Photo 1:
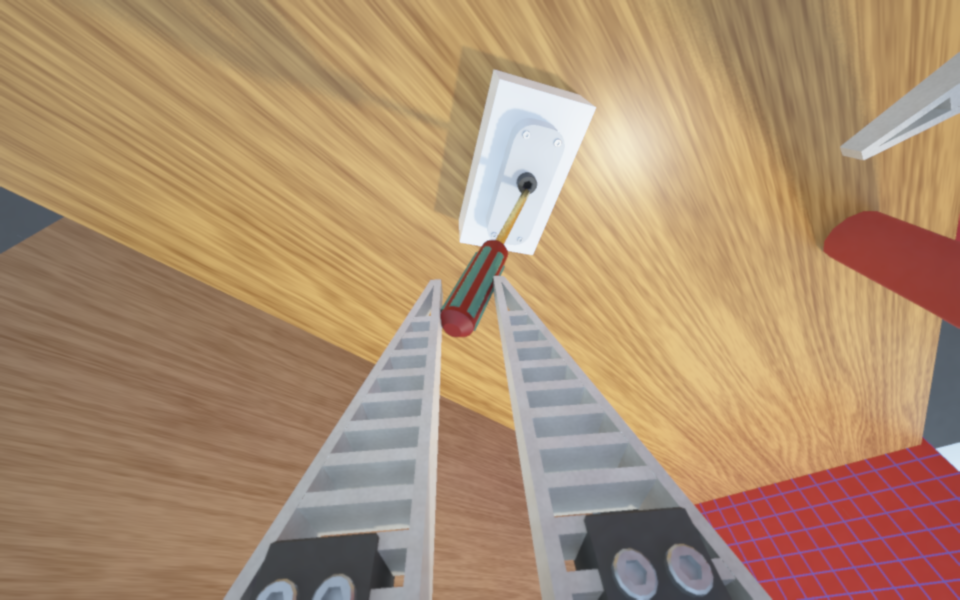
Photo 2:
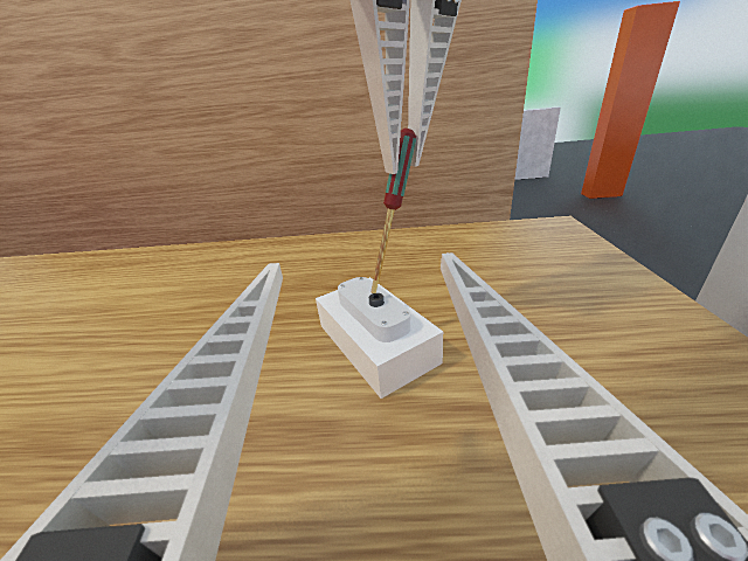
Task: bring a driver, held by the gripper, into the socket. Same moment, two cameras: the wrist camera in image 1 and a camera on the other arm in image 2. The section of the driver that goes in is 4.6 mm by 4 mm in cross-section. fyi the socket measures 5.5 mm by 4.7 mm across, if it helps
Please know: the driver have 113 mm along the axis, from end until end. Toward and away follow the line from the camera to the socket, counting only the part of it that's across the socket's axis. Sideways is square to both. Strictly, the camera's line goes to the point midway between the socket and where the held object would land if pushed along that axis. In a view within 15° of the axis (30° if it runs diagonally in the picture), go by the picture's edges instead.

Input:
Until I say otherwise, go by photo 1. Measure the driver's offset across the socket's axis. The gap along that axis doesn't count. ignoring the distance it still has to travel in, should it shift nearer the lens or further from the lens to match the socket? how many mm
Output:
nearer the lens, 2.5 mm
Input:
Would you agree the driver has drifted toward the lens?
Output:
No
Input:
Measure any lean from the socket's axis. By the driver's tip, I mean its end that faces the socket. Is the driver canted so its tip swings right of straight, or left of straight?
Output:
Right
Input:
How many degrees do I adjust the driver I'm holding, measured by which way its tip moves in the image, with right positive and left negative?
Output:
-19°
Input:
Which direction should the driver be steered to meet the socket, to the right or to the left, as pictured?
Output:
It should be steered to the right.
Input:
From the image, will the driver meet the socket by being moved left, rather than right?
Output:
No
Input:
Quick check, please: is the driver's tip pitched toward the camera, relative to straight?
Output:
No
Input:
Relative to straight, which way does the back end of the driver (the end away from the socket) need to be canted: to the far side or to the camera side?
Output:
Far side
